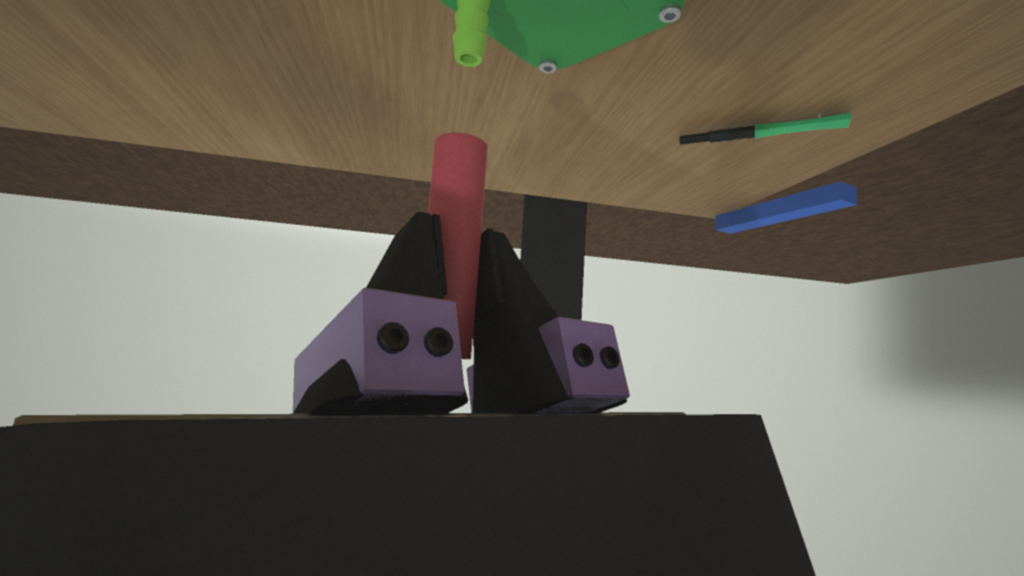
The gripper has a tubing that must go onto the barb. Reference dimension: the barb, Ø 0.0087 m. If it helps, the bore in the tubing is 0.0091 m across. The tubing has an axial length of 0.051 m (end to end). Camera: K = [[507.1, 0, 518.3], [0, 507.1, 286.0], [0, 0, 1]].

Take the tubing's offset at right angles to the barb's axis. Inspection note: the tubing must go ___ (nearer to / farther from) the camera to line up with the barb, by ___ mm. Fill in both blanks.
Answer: Farther from, 3.3 mm
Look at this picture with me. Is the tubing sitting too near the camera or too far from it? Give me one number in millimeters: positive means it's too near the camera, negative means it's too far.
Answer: +3.3 mm
